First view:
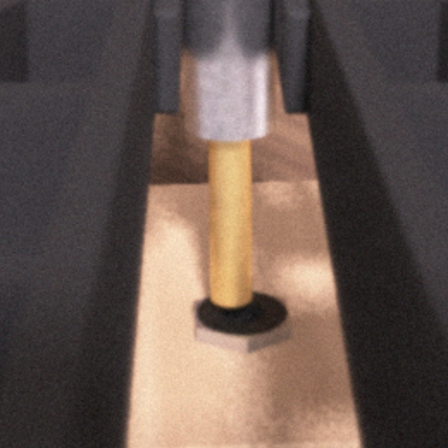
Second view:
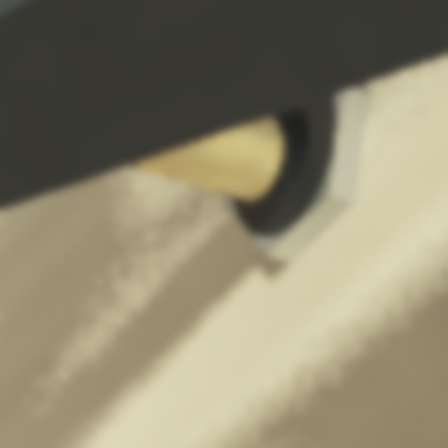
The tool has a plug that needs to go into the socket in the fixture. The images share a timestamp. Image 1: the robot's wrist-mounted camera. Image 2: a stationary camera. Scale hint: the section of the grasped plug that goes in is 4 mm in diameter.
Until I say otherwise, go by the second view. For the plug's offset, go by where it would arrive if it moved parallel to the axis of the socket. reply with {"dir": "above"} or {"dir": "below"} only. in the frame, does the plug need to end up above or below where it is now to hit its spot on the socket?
{"dir": "above"}
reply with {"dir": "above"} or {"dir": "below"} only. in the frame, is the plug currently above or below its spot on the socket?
{"dir": "below"}
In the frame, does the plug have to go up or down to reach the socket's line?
It has to go up in the frame.
